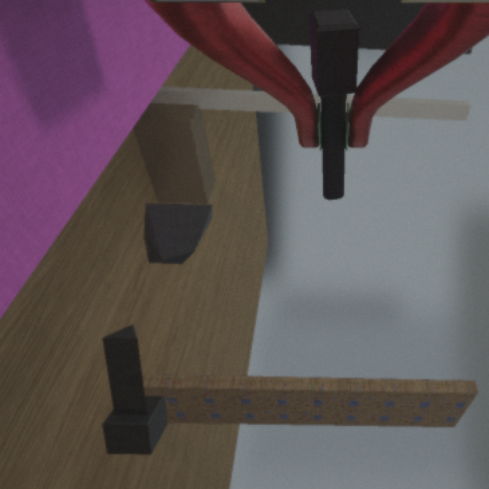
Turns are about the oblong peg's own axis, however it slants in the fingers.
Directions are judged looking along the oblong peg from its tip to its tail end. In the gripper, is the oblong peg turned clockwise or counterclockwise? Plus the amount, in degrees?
clockwise, 12°

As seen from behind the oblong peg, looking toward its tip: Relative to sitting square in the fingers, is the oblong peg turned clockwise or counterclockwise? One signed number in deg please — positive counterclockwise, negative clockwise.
+12
